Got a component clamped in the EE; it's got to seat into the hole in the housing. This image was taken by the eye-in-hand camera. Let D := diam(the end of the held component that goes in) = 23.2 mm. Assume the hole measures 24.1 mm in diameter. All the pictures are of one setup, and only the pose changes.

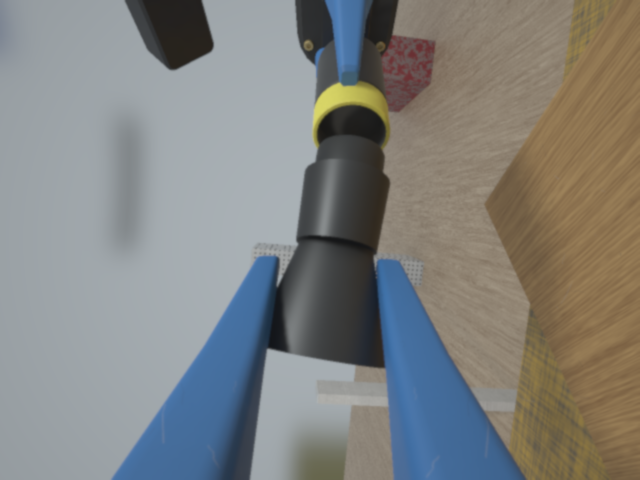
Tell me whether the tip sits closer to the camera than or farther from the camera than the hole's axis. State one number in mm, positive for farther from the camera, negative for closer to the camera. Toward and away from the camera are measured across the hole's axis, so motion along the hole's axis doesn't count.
2.3
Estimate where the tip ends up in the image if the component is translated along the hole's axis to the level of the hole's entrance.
(351, 141)
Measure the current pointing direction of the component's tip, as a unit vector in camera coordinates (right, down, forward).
[0.17, -0.96, 0.24]

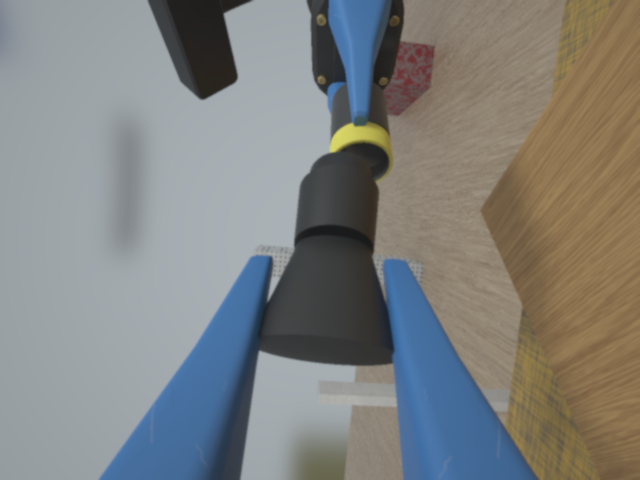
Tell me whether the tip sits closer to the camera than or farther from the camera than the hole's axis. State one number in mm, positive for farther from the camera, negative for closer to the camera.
-10.5
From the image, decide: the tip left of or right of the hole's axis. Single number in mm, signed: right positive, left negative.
-8.2
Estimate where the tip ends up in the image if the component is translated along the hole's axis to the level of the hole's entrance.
(340, 146)
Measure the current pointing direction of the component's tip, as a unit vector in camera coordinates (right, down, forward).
[0.10, -0.83, 0.55]

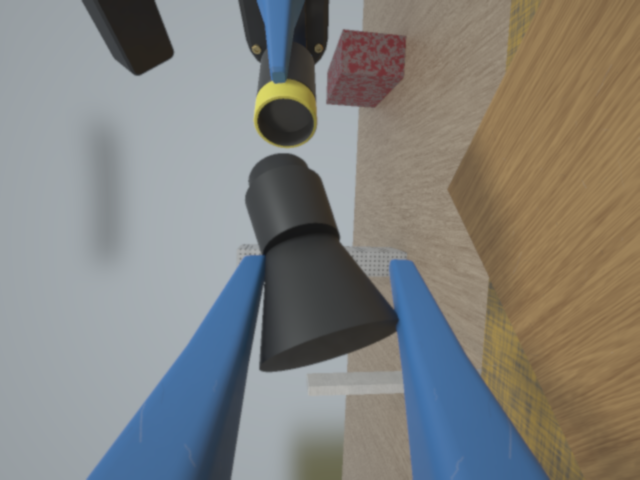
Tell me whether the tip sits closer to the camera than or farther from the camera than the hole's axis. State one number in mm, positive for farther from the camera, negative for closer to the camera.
0.7
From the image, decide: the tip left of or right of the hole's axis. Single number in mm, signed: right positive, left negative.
-1.9
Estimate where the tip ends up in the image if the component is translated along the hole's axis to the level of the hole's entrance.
(281, 125)
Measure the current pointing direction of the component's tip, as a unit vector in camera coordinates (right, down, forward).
[-0.29, -0.80, 0.53]

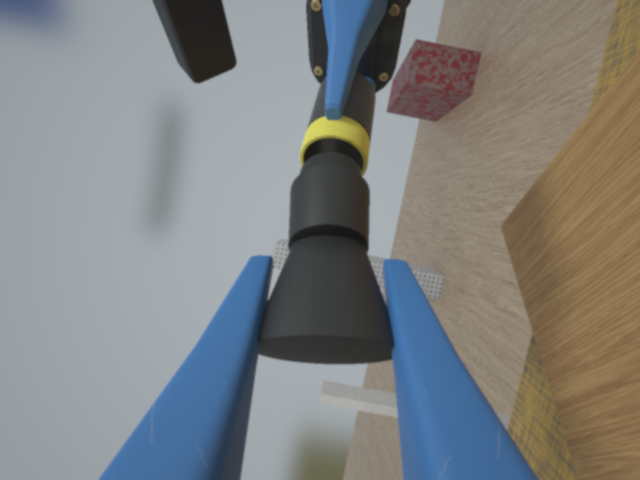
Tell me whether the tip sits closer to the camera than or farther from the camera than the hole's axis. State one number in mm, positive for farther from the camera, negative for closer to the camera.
-0.2
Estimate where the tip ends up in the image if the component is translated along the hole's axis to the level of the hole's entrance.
(333, 162)
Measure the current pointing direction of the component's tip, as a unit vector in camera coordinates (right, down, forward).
[0.04, -0.82, 0.57]

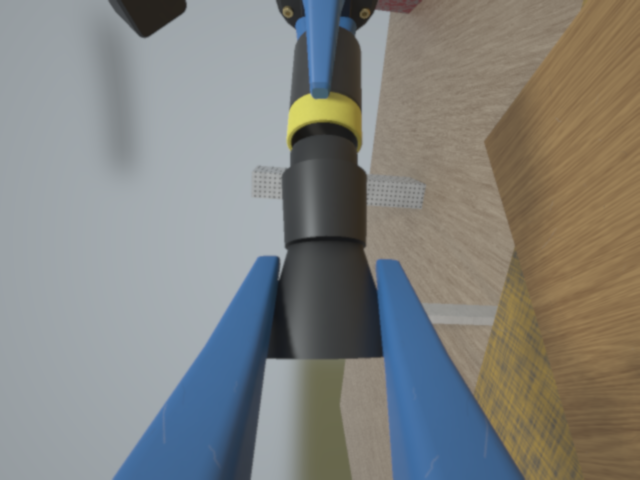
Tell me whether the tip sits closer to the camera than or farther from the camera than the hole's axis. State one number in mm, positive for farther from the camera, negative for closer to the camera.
-2.3
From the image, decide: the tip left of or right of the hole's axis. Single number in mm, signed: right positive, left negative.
-0.1
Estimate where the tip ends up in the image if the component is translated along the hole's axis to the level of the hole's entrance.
(324, 140)
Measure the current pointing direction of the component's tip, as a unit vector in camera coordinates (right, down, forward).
[-0.01, -0.96, 0.26]

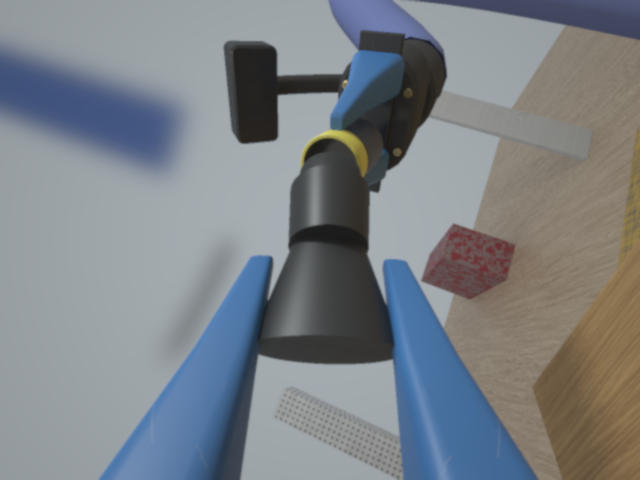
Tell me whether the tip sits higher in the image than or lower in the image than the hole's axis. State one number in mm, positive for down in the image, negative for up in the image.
-1.1
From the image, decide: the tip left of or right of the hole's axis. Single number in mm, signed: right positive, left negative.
5.0
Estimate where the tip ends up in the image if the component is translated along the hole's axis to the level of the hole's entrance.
(341, 165)
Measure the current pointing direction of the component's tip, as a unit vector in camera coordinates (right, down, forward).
[0.04, -0.82, 0.57]

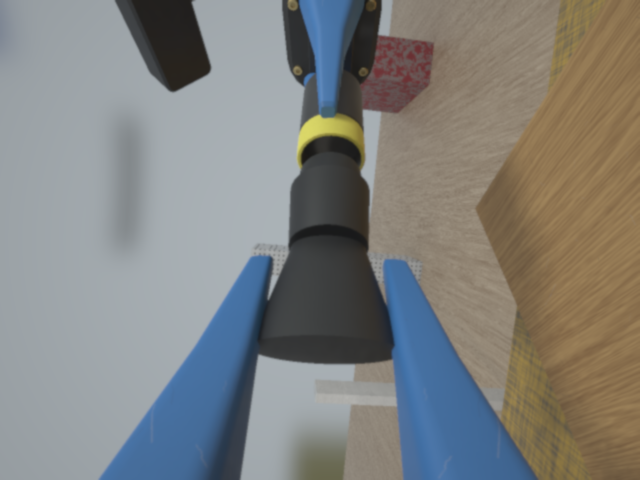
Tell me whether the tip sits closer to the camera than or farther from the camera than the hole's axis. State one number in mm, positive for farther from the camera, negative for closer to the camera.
0.0
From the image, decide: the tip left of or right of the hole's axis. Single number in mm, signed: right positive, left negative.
0.0
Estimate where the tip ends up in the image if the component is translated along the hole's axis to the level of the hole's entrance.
(330, 160)
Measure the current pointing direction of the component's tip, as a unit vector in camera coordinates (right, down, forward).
[0.04, -0.82, 0.57]

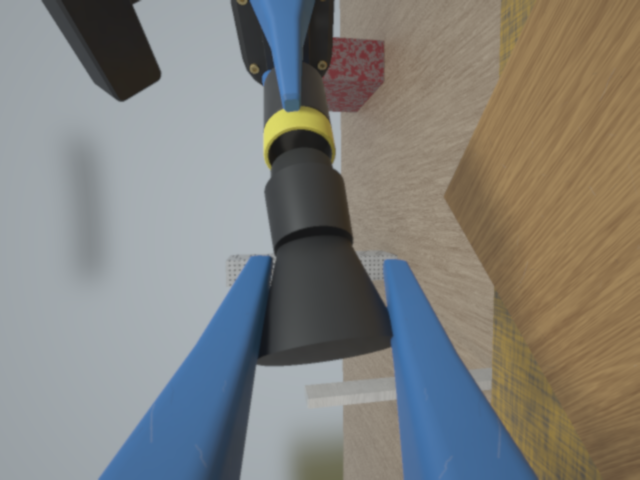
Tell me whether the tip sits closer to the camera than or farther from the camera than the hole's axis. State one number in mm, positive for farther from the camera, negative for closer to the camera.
2.7
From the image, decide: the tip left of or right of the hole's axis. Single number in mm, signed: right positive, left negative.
0.0
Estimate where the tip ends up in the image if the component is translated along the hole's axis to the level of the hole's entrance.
(300, 161)
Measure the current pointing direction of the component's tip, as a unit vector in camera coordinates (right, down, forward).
[-0.15, -0.85, 0.50]
